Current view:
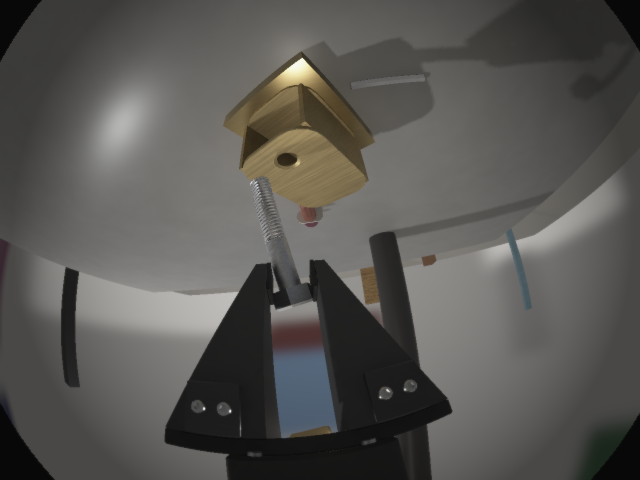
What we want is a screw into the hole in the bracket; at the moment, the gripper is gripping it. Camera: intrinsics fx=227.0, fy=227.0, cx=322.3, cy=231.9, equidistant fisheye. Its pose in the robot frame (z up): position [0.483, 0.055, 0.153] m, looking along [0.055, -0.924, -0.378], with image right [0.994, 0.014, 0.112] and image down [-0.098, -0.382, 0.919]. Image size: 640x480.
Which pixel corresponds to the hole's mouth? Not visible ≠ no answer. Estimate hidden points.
[287, 161]

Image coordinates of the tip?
[259, 182]

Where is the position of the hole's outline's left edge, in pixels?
[276, 161]

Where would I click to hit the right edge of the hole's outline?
[297, 161]

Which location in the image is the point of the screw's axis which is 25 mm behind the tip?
[269, 219]

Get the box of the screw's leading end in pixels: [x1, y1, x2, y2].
[250, 176, 268, 187]

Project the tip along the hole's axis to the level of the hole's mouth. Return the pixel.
[260, 165]

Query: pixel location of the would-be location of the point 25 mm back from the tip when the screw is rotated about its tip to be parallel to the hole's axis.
[258, 220]

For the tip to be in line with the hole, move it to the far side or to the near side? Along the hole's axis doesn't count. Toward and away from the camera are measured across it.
near side

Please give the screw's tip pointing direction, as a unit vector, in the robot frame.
[-0.22, 0.10, -0.97]

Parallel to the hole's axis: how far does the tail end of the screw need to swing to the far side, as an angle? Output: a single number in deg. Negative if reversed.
-3

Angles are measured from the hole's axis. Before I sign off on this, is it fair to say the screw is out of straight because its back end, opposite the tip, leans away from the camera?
Yes

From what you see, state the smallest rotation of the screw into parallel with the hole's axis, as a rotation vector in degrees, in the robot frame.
[-6, -13, 0]

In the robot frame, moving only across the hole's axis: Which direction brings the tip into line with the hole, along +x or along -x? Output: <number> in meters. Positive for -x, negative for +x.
-0.017

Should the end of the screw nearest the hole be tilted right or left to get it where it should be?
right

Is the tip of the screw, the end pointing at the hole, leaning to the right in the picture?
No

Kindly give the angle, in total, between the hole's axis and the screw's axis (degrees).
14
